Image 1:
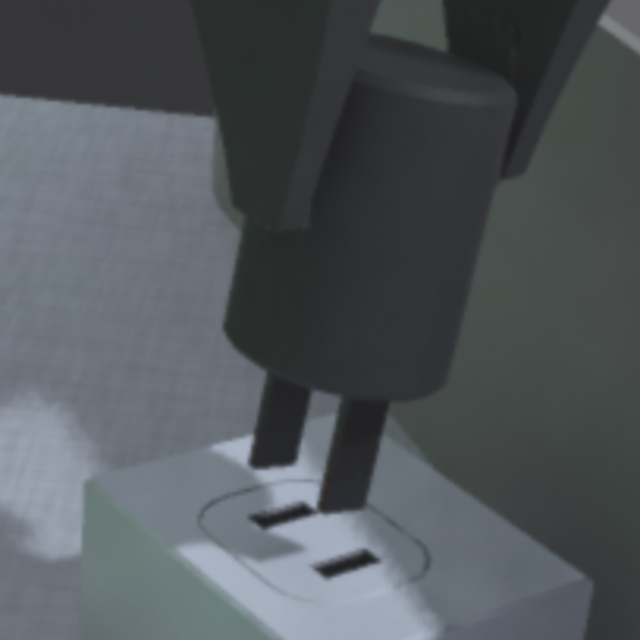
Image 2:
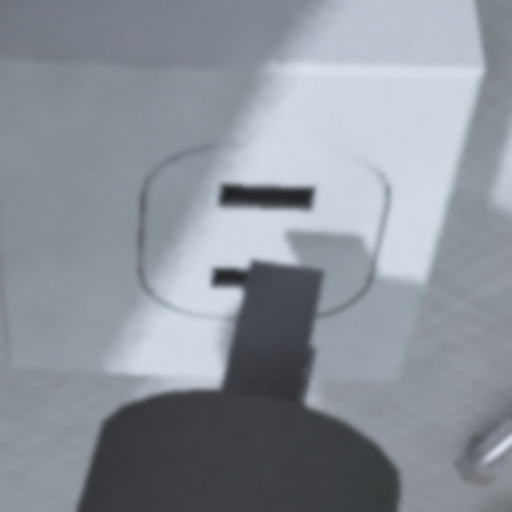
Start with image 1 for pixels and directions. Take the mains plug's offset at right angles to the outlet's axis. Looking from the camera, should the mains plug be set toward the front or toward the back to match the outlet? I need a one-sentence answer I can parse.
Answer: It should be set toward the back.

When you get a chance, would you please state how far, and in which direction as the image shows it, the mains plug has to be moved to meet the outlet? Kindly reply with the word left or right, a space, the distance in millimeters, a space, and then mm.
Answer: right 1.6 mm

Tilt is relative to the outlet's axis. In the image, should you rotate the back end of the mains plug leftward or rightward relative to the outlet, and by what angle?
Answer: Leftward, 7.1°

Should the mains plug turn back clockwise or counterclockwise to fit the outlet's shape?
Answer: clockwise

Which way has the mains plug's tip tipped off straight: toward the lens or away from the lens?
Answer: Toward the lens, by 7.9°.
